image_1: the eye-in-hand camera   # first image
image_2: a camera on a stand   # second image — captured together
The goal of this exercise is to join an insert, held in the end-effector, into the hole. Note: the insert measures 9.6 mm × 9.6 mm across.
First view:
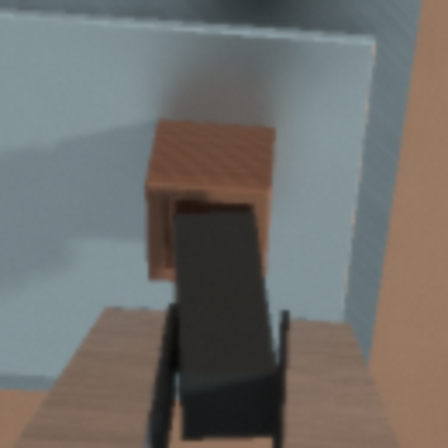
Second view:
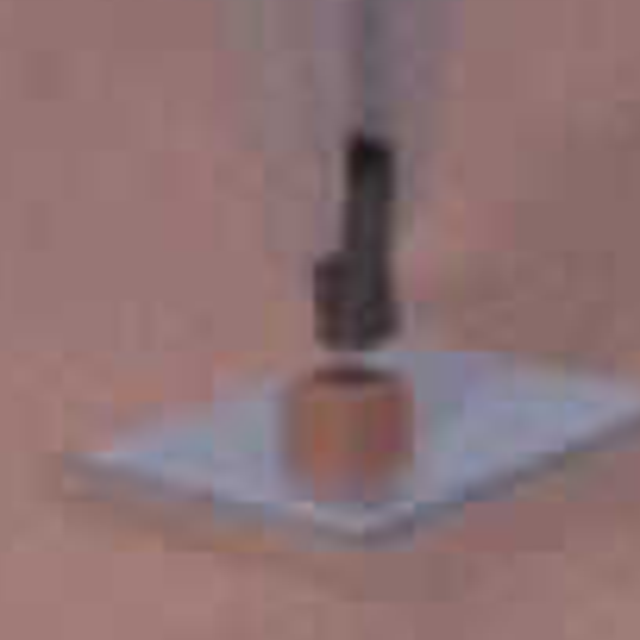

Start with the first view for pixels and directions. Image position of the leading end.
[213, 245]
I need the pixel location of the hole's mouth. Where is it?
[207, 238]
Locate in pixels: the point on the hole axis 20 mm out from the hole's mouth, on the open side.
[192, 344]
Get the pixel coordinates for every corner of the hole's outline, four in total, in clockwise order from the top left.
[162, 199], [252, 205], [248, 275], [164, 270]
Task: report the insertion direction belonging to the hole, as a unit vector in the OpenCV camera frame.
[0.03, -0.69, 0.72]
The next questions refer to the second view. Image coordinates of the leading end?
[358, 340]
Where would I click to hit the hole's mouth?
[344, 376]
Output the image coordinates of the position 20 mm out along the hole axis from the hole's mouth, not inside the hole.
[343, 257]
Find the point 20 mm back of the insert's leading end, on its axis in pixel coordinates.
[347, 225]
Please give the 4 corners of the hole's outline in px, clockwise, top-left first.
[297, 377], [340, 362], [390, 374], [348, 389]
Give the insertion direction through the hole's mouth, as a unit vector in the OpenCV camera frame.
[0.01, 1.00, 0.04]
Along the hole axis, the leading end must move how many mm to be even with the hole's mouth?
7.0 mm
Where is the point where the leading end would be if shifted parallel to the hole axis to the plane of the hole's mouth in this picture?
[358, 382]
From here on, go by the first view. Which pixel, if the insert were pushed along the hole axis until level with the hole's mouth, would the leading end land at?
[217, 211]
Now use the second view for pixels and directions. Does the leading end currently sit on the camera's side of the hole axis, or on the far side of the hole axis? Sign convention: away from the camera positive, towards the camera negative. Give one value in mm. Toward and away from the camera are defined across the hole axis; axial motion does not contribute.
-3.7
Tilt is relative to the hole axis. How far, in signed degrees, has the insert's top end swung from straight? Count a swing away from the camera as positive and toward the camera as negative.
-6°
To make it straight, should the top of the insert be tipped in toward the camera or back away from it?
It should be tipped 6 degrees back away from the camera.
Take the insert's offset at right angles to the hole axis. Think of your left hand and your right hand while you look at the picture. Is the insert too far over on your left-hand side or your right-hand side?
It's too far over on the right-hand side.
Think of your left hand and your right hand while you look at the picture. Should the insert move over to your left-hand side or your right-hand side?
It should move over to the left-hand side.
